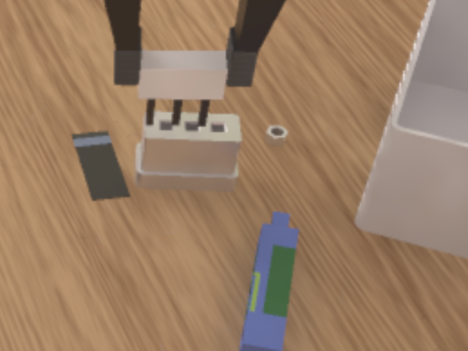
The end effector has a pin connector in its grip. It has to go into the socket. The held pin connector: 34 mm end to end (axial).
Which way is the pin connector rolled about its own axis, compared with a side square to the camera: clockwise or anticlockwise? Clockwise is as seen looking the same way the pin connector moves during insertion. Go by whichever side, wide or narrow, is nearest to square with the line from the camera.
anticlockwise
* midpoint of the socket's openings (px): (192, 126)
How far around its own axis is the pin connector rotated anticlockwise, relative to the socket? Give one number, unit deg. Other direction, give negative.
0
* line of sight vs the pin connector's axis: 51°
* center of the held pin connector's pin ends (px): (175, 123)
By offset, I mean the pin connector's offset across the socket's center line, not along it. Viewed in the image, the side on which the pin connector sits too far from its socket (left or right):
Left
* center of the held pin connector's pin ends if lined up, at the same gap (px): (194, 116)
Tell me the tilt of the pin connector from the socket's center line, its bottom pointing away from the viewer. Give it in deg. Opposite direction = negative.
3
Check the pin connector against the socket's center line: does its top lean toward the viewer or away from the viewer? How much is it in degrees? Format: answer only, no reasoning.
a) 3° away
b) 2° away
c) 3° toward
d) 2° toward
c
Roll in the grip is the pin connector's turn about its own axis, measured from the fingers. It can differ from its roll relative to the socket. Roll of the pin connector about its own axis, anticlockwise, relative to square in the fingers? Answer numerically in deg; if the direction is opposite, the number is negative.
0
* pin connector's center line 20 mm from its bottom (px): (180, 86)
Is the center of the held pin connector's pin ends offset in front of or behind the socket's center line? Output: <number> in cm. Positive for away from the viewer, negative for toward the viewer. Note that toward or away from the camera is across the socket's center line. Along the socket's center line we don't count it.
-0.66
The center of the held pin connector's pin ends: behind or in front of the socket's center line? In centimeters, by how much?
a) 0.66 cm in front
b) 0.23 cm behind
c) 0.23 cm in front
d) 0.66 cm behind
a
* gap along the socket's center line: 0.51 cm
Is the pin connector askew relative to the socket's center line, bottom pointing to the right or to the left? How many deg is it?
1° right
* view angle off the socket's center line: 54°
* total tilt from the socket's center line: 3°
